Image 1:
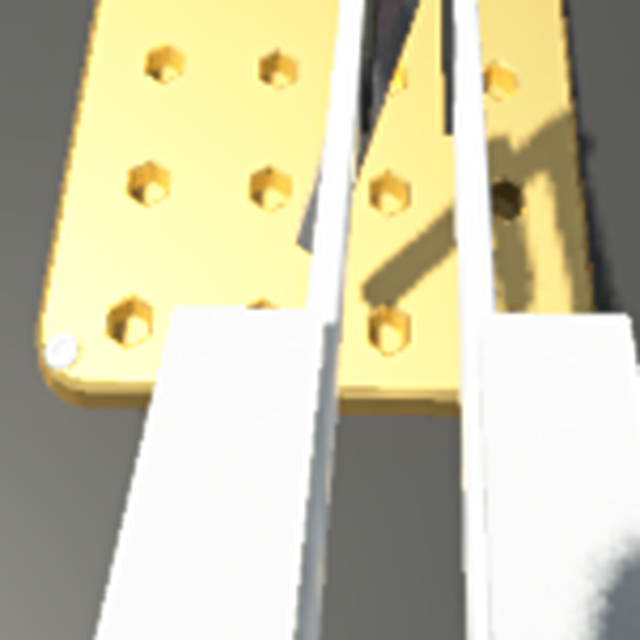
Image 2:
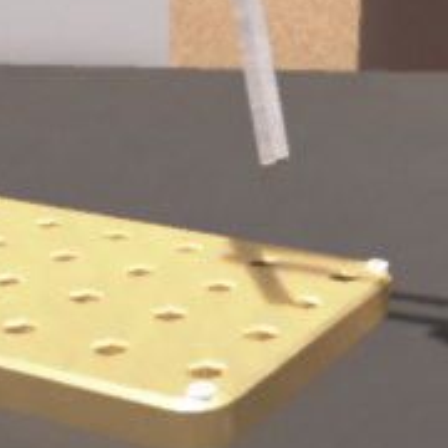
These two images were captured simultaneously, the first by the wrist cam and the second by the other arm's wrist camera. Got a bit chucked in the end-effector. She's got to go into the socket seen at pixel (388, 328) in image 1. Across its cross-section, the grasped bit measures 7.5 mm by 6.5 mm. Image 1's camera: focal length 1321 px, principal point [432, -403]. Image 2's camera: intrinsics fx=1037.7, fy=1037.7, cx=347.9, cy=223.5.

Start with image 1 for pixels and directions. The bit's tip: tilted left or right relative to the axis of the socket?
left
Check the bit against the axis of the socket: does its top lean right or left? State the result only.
right
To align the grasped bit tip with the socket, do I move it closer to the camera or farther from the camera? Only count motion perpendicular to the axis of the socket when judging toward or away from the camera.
farther
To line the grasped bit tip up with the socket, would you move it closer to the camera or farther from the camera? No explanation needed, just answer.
farther
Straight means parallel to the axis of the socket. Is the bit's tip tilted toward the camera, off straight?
Yes.
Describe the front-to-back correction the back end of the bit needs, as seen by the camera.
Leaning toward the camera
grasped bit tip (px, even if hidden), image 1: [314, 238]
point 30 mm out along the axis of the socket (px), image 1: [410, 265]
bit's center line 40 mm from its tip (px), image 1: [374, 59]
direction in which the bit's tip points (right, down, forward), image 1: [-0.27, 0.87, 0.41]
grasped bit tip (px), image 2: [275, 162]
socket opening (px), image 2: [304, 302]
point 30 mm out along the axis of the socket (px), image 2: [308, 187]
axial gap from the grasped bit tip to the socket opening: 39 mm
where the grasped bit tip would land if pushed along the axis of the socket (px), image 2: [272, 324]
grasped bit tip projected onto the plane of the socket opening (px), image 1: [295, 324]
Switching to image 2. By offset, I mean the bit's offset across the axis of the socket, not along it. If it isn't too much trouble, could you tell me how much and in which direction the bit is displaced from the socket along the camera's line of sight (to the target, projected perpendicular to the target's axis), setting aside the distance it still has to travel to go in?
15 mm toward the camera
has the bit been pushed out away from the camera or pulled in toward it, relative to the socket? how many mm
pulled in toward the camera, 15 mm
